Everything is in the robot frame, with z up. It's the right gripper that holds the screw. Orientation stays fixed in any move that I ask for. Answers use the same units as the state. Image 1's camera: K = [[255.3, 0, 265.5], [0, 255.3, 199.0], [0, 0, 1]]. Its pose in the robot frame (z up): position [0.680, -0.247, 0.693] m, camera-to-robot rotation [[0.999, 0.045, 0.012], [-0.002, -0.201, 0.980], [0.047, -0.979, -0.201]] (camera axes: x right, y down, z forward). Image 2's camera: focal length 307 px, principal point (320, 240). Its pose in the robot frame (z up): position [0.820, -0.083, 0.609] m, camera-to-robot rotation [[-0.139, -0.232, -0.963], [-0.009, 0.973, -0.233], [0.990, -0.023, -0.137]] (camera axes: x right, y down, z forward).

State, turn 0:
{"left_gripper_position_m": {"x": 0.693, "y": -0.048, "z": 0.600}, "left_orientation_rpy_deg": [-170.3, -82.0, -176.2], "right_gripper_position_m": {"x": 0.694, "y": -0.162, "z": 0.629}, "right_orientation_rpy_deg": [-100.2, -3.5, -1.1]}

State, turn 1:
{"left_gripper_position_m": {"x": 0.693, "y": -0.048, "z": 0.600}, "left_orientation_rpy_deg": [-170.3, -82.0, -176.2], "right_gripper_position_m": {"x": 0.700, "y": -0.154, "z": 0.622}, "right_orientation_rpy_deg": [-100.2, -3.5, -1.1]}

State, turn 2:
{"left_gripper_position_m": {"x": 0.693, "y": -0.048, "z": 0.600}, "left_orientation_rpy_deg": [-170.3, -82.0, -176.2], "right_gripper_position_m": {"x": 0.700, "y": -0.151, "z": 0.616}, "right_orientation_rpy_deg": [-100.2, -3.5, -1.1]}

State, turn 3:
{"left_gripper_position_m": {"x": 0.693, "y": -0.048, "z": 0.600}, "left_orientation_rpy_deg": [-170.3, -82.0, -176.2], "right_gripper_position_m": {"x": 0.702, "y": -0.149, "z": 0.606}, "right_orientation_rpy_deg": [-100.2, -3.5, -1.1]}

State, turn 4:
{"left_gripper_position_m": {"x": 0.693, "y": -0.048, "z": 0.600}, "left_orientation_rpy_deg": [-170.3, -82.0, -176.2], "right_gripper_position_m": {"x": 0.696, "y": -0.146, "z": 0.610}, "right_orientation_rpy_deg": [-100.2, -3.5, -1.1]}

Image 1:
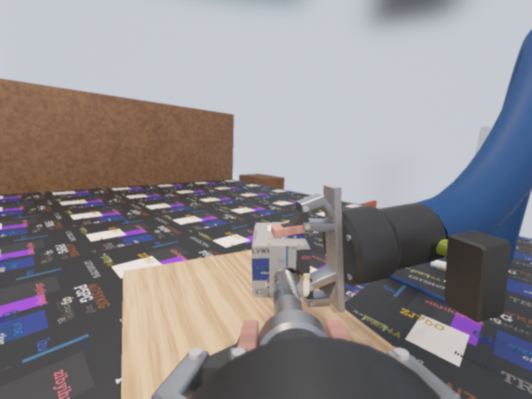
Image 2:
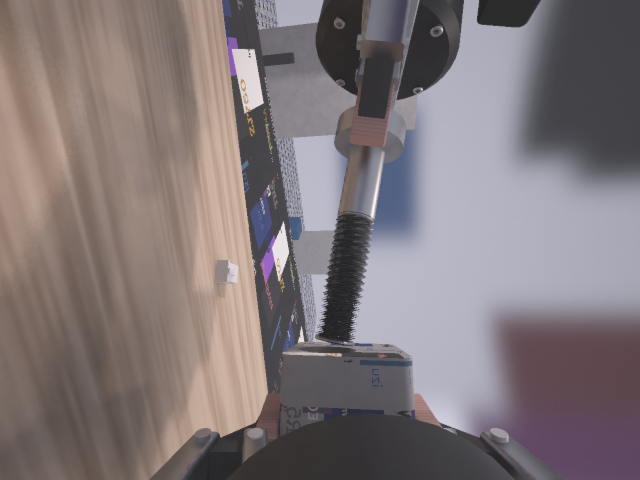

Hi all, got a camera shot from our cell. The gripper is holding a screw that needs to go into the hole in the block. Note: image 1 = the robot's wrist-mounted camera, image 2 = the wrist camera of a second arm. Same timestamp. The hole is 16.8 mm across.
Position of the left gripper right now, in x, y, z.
{"x": 0.693, "y": -0.048, "z": 0.600}
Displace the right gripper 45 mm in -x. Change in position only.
{"x": -0.045, "y": 0.000, "z": 0.000}
